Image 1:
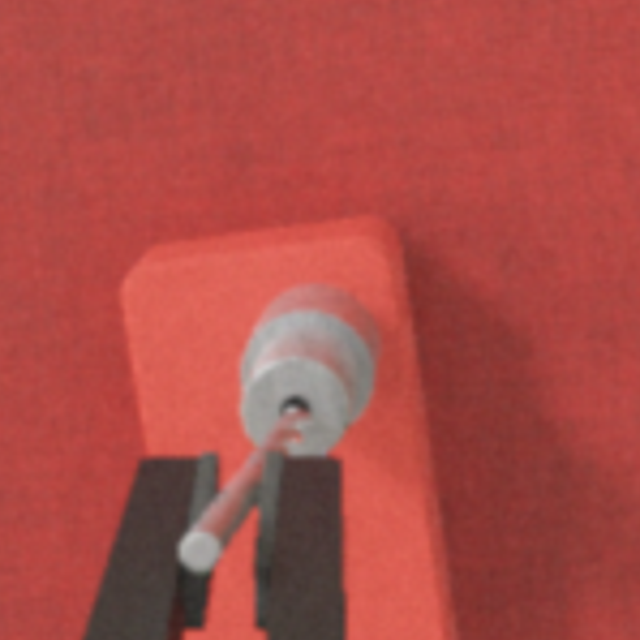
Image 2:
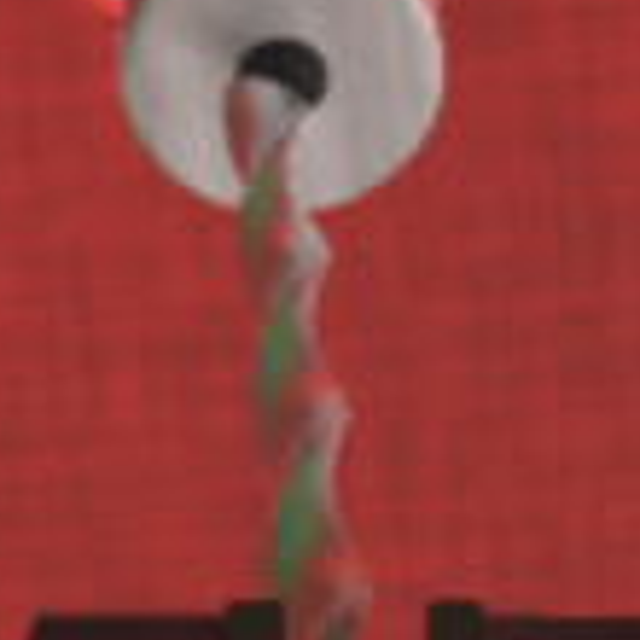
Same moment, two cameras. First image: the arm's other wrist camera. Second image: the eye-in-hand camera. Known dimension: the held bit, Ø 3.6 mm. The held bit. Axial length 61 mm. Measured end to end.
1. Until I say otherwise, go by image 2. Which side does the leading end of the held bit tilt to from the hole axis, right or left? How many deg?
Left, 3°
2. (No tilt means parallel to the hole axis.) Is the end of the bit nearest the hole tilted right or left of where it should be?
left
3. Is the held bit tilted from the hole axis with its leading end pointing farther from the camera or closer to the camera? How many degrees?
Closer, 5°
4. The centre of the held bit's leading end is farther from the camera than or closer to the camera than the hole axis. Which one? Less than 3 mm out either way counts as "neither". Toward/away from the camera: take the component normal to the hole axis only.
neither
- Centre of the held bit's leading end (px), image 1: (299, 417)
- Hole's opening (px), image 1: (295, 411)
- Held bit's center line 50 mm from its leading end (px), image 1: (222, 522)
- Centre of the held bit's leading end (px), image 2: (264, 98)
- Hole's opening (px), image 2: (281, 79)
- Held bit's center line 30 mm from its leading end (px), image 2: (322, 611)
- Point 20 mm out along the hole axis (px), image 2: (291, 353)
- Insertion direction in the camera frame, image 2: [-0.06, -0.39, 0.92]
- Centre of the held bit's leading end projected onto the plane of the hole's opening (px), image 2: (264, 76)
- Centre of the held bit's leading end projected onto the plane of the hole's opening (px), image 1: (301, 412)
